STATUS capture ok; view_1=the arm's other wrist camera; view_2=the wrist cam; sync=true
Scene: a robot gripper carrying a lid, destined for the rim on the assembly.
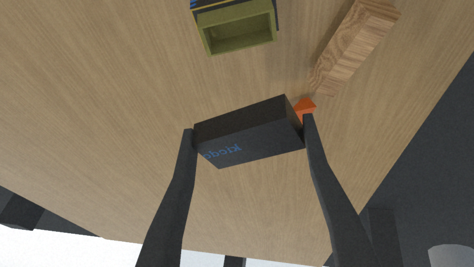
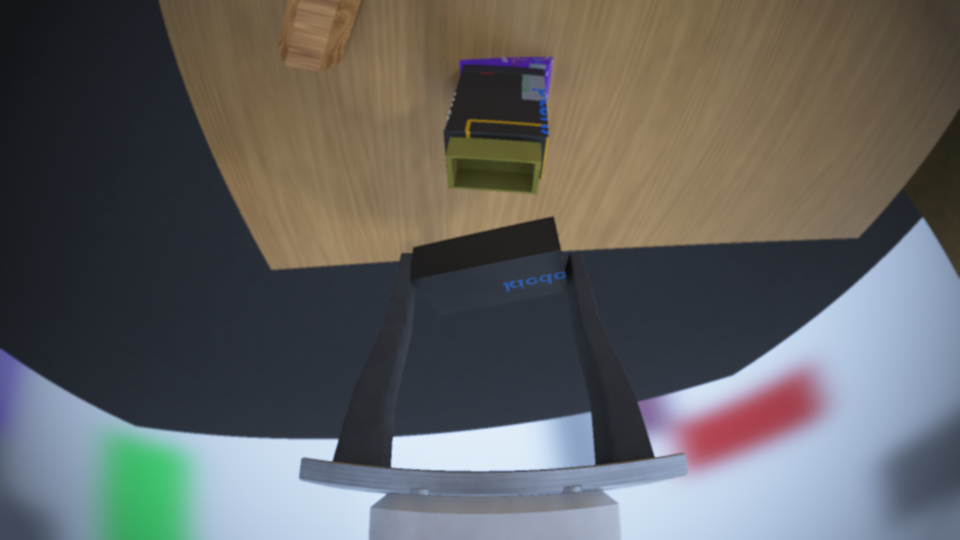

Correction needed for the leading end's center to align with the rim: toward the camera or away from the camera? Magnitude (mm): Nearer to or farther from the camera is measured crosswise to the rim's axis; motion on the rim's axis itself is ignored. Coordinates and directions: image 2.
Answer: 12.8 mm away
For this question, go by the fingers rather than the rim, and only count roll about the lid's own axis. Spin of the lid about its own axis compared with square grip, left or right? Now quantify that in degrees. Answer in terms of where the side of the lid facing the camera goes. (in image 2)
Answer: 17 deg left
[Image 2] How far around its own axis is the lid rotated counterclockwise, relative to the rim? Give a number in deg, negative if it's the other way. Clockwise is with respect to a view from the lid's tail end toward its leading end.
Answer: 17
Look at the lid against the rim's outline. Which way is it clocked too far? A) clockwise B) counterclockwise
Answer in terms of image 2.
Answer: B
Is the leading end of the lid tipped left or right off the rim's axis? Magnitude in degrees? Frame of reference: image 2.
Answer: 7 deg left
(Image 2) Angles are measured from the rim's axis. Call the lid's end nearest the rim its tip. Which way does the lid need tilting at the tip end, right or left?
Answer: Right
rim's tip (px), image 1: x=238, y=34
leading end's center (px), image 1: x=248, y=124
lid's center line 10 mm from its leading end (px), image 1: x=247, y=142
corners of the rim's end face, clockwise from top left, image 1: x=197, y=27, x=274, y=8, x=277, y=41, x=208, y=57
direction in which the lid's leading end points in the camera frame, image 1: [0.04, -0.81, 0.59]
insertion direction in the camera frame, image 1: [-0.09, -0.79, 0.61]
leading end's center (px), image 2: x=491, y=253
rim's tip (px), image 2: x=492, y=175
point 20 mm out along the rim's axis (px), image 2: x=489, y=207
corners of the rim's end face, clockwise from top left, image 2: x=445, y=155, x=541, y=161, x=536, y=194, x=448, y=188
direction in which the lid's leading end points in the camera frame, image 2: [-0.03, -0.83, 0.56]
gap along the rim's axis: 52.3 mm
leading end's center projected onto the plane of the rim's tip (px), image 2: x=500, y=153
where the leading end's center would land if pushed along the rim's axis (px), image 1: x=238, y=54
